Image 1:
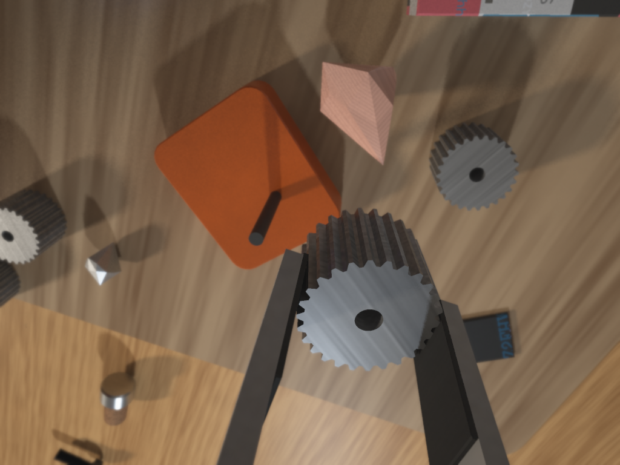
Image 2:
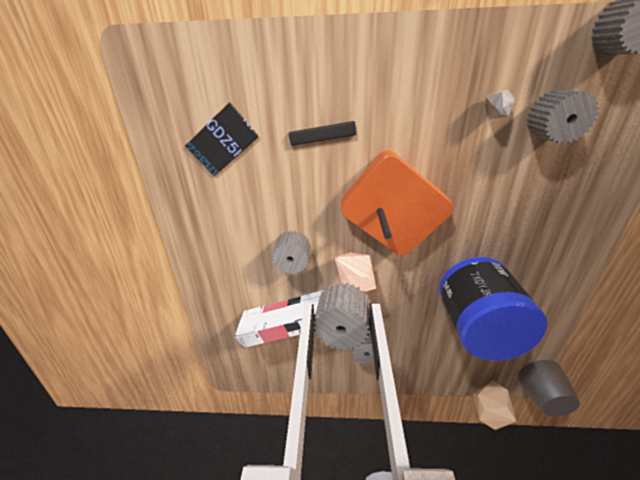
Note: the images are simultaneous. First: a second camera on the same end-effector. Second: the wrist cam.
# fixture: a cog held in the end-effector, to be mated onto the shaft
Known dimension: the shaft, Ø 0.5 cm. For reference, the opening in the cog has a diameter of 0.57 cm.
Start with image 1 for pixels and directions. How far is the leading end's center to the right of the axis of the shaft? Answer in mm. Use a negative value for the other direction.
29
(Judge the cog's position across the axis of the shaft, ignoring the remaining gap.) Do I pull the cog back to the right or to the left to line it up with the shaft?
left
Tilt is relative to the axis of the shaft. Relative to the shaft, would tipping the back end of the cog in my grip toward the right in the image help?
No
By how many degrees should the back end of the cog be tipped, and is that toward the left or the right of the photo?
6.4°, toward the left.
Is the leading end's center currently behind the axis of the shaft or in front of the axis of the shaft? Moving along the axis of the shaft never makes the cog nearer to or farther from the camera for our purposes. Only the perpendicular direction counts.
In front
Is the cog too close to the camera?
Yes.
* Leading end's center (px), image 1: [359, 261]
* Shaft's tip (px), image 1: [256, 239]
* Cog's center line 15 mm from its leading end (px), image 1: [365, 301]
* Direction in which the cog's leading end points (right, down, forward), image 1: [0.01, -0.51, 0.86]
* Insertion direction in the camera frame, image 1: [0.11, -0.45, 0.89]
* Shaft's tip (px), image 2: [387, 235]
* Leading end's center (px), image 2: [344, 303]
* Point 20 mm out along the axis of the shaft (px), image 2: [393, 253]
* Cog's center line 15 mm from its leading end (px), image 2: [341, 321]
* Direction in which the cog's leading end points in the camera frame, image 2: [0.16, -0.47, 0.87]
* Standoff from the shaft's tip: 34 mm
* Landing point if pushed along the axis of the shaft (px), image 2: [343, 268]
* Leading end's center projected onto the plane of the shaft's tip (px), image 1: [359, 204]
